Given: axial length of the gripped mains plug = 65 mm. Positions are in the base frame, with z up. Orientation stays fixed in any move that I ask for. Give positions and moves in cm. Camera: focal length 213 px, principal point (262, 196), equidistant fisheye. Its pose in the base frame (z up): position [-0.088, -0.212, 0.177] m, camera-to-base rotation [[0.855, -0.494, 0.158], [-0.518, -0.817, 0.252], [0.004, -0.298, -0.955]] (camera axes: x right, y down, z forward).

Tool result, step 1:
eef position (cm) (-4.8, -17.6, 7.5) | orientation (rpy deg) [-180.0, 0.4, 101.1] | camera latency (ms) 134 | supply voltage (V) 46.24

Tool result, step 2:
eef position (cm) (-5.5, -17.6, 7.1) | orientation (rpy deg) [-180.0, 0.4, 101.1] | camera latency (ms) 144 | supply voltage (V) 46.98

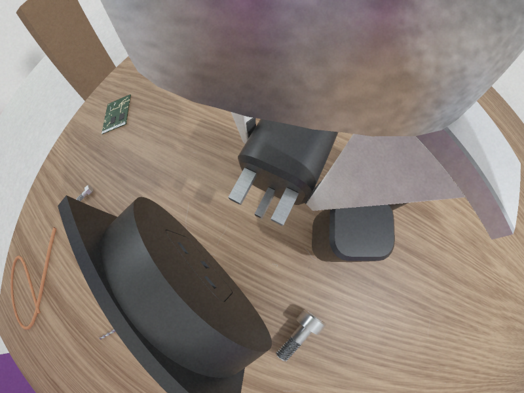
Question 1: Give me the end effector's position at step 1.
(-4.8, -17.6, 7.5)
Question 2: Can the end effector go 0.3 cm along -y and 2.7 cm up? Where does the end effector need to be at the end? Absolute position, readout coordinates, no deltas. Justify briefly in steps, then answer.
Now at (-5.5, -17.6, 7.1)
Move by (0.0, -0.3, 2.7)
x: -5.5 + 0.0 = -5.5
y: -17.6 - 0.3 = -17.9
z: 7.1 + 2.7 = 9.8
Final answer: (-5.5, -17.9, 9.8)
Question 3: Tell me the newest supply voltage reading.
46.98 V
